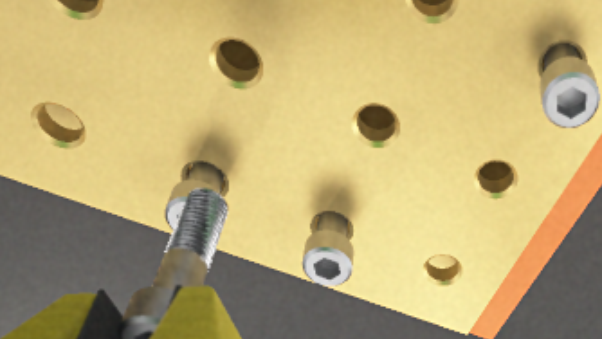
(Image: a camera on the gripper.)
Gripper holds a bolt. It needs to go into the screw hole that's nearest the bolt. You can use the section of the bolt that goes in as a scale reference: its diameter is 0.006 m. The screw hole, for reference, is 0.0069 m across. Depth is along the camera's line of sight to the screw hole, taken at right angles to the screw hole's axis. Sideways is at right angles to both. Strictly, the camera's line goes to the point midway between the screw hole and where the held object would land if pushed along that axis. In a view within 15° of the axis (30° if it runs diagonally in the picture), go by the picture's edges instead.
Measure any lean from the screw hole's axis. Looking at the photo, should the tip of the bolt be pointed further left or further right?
It should be pointed further left.

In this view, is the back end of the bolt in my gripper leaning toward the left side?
Yes

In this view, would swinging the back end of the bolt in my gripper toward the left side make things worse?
Yes

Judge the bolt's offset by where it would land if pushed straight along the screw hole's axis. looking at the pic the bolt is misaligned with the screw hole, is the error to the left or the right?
to the right

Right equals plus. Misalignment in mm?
2.0 mm

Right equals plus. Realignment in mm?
-2.0 mm

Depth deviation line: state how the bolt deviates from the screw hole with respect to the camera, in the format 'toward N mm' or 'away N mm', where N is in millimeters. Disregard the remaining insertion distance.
away 7.3 mm

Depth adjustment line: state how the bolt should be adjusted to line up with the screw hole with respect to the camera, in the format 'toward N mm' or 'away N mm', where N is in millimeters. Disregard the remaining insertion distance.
toward 7.3 mm

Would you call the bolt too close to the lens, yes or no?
No

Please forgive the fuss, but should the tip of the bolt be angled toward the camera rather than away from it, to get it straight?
No

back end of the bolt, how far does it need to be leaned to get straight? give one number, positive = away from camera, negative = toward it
-6°

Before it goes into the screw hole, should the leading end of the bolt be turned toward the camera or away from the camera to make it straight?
away
